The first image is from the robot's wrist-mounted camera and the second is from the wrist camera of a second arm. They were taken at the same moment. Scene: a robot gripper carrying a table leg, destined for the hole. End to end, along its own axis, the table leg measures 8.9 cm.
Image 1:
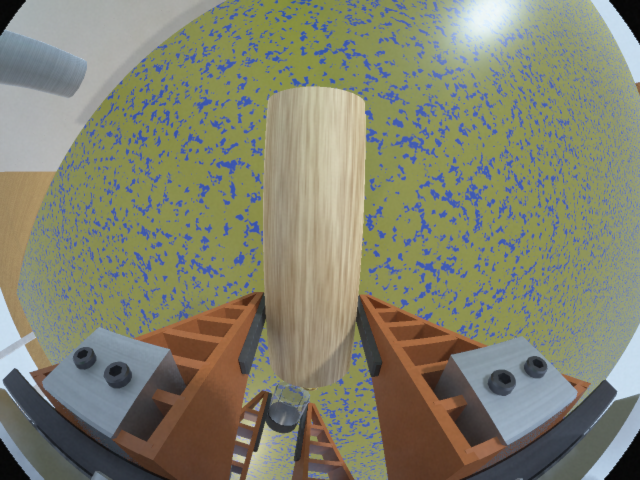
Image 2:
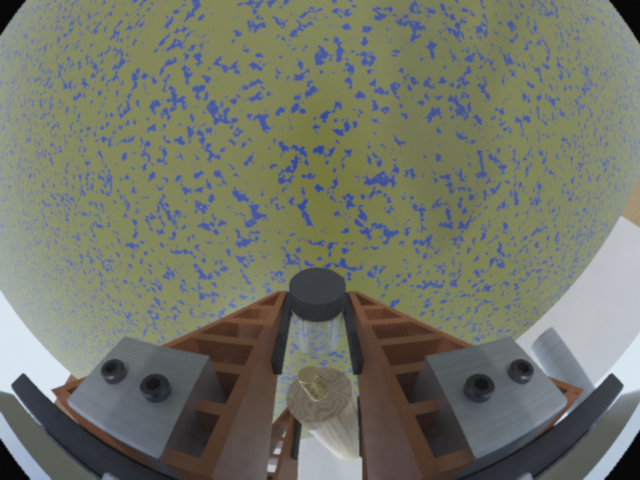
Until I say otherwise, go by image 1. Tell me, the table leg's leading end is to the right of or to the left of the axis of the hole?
right
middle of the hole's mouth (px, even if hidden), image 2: (317, 337)
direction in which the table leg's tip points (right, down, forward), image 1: [-0.03, 0.96, 0.26]
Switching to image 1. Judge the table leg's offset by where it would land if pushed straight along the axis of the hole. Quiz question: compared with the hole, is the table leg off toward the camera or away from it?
Toward it
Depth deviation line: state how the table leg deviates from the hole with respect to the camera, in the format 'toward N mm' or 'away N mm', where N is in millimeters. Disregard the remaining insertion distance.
toward 5 mm
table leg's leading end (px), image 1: (309, 383)
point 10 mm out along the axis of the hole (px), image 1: (298, 377)
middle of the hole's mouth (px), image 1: (292, 393)
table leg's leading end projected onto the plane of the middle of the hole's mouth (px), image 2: (305, 352)
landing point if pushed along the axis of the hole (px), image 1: (299, 405)
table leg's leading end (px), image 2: (307, 374)
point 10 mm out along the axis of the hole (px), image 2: (317, 354)
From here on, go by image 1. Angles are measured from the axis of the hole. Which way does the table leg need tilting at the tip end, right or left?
Left
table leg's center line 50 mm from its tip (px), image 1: (312, 256)
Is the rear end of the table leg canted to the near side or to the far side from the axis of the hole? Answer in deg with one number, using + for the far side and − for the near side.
-9
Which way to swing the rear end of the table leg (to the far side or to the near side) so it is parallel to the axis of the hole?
far side
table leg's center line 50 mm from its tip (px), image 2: (337, 424)
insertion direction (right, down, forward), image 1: [-0.30, 0.94, 0.15]
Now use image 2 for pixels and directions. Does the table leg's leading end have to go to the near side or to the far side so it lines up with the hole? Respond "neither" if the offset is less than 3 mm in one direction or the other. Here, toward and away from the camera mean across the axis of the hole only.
far side
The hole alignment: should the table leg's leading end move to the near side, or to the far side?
far side
